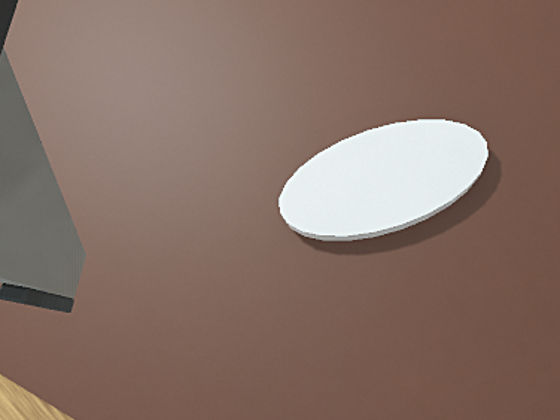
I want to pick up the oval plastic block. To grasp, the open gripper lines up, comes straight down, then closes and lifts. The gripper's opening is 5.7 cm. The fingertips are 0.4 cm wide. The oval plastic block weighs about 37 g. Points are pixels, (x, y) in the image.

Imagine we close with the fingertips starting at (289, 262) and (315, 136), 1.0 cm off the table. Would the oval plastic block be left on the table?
Yes
